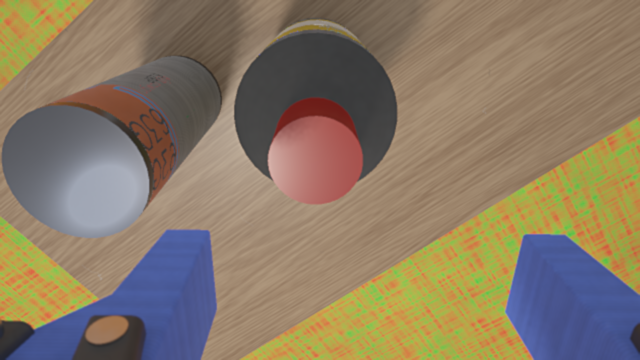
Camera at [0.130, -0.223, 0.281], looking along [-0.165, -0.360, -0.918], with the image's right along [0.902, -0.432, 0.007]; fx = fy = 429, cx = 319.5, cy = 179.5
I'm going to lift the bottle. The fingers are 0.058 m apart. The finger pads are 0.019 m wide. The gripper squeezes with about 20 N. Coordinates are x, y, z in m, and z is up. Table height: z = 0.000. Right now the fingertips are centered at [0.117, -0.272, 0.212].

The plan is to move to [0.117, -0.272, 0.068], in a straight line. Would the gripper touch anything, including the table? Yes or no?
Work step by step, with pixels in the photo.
Path of the gripper's tip: [364, 273] to [335, 102]
Height above the table: 0.212 m to 0.068 m
After 0.082 m, a finger hits the bottle at [262, 128].
Answer: Yes

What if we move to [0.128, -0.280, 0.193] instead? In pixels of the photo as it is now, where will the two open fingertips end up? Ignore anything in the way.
[291, 235] and [537, 238]

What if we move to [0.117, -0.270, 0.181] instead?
[237, 197] and [462, 200]

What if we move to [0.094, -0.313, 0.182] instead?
[242, 343] and [435, 345]

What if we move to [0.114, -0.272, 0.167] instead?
[240, 182] and [440, 185]

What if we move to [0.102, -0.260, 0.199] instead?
[138, 223] and [406, 226]
